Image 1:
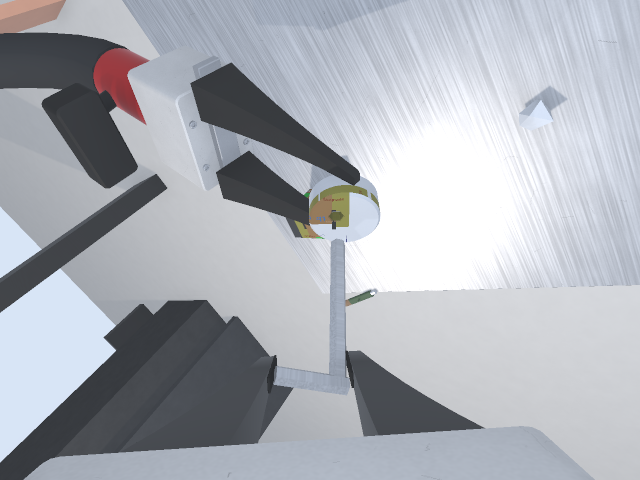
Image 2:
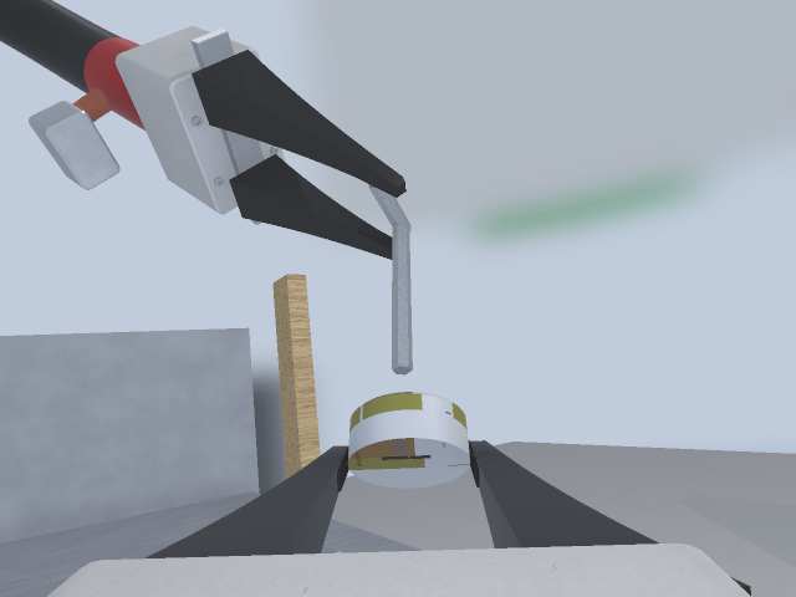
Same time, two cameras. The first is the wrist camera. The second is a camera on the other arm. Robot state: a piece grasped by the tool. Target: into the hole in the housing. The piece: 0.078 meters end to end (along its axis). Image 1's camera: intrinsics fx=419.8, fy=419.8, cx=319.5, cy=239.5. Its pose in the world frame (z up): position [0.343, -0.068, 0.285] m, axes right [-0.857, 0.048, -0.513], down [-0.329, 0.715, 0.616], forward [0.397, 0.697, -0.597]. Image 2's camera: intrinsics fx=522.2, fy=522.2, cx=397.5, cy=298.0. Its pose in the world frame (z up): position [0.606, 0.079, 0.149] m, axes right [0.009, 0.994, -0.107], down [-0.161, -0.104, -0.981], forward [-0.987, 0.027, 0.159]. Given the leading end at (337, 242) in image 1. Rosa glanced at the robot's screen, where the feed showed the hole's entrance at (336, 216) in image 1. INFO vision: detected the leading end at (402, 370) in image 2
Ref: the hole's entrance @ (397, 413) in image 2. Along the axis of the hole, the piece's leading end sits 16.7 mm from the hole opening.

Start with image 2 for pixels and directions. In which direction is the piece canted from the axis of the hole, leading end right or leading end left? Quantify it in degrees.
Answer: Left, 0.6 deg
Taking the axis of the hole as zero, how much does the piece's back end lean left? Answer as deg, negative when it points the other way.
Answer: -0.6
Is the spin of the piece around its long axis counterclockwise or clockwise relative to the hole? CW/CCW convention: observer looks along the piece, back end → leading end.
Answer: Clockwise
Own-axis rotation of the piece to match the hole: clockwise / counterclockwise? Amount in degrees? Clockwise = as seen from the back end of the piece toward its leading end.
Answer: Counterclockwise, 19.9 deg
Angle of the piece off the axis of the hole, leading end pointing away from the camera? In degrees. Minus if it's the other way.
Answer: +2.3
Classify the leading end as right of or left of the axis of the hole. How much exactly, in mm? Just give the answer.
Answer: Right, 1.8 mm
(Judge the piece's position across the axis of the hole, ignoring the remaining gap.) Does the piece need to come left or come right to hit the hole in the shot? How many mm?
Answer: Left, 1.8 mm
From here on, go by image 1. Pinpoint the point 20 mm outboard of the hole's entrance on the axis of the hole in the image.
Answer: (337, 245)
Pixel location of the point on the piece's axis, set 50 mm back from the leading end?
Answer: (337, 330)
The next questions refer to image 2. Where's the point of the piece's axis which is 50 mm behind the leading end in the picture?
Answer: (401, 264)
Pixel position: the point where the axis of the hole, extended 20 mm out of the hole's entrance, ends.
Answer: (396, 362)
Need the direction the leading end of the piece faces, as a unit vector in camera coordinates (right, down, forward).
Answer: [0.00, 0.79, -0.62]
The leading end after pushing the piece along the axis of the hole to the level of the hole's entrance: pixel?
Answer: (403, 413)
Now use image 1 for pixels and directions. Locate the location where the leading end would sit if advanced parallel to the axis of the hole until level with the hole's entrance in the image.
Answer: (336, 218)
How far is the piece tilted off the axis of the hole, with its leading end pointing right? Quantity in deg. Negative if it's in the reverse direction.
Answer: +2.3
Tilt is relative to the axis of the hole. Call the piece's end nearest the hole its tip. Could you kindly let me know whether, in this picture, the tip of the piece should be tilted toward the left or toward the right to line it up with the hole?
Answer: The tip should be tilted toward the left.
